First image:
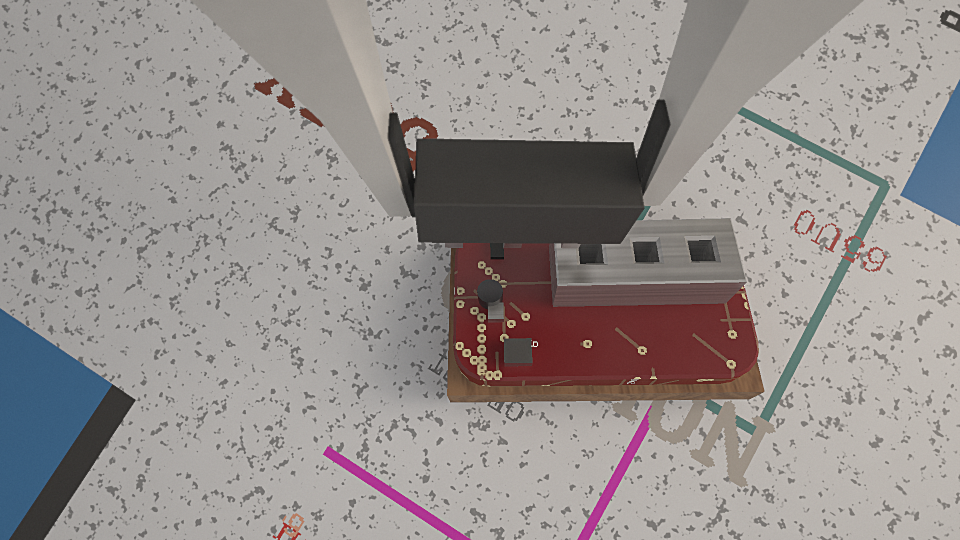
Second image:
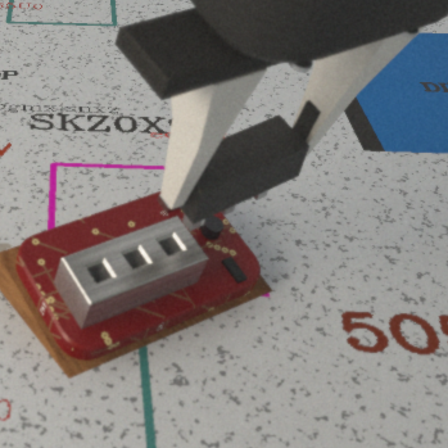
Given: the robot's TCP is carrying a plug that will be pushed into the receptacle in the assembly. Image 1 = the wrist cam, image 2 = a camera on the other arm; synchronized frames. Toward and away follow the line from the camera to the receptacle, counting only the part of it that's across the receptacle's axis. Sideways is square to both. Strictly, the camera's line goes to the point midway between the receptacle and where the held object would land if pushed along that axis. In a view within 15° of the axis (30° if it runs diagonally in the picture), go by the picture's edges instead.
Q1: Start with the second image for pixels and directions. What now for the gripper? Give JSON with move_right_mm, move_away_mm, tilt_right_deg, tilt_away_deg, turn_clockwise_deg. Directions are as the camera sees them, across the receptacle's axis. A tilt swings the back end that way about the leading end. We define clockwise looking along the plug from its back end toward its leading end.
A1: {"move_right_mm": -17.1, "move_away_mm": -24.0, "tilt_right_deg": 5, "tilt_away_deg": 3, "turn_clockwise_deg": 1}
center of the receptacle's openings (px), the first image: (646, 250)
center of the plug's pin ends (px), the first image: (511, 240)
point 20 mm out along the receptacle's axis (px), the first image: (672, 198)
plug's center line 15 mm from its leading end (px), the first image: (521, 202)
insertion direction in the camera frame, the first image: [0.05, 0.44, 0.90]
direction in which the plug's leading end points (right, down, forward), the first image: [-0.05, 0.40, 0.92]
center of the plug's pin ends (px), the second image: (225, 208)
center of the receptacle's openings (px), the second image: (136, 257)
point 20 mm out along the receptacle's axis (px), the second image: (153, 213)
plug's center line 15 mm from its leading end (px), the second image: (235, 175)
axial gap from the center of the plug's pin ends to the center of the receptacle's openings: 7.3 mm
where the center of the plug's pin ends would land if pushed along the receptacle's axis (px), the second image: (217, 224)
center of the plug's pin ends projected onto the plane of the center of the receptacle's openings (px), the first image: (511, 256)

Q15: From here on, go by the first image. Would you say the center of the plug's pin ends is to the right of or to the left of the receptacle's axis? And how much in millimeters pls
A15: 27.8 mm left

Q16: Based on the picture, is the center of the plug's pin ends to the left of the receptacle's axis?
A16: yes
